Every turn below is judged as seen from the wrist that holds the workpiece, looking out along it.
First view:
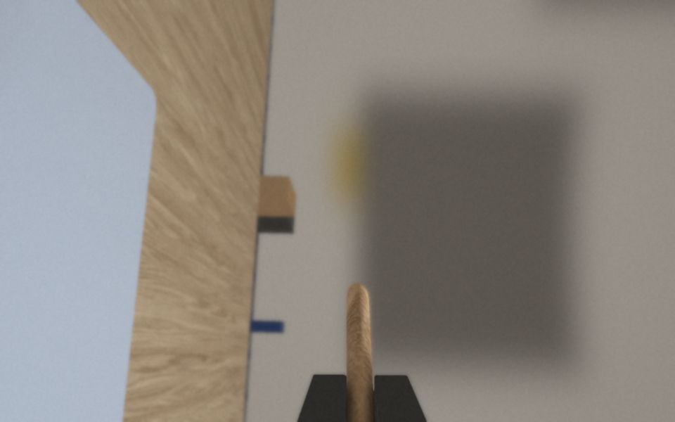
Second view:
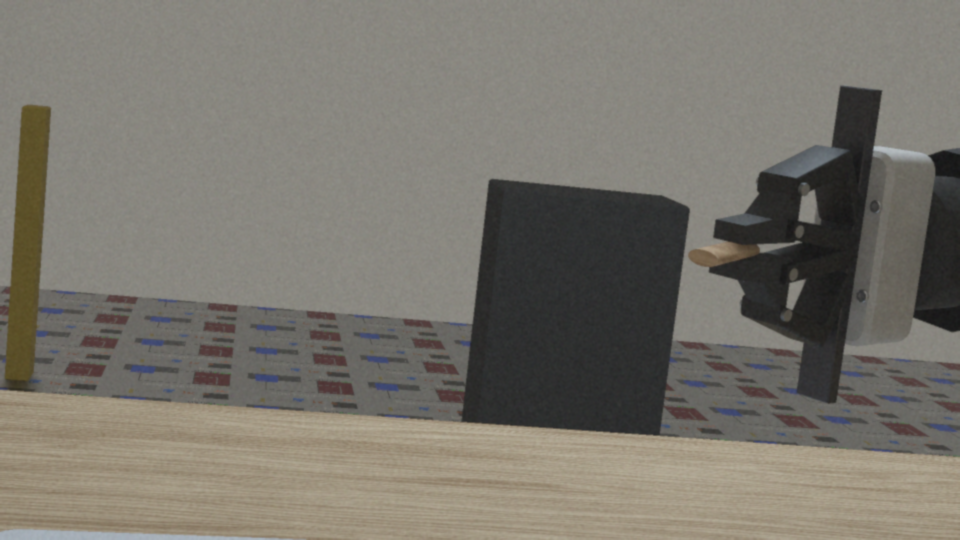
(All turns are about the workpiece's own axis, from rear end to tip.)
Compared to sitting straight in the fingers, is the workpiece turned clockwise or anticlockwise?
Anticlockwise

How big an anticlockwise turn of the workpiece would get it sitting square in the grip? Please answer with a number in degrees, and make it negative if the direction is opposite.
-4

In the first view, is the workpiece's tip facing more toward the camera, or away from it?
Away
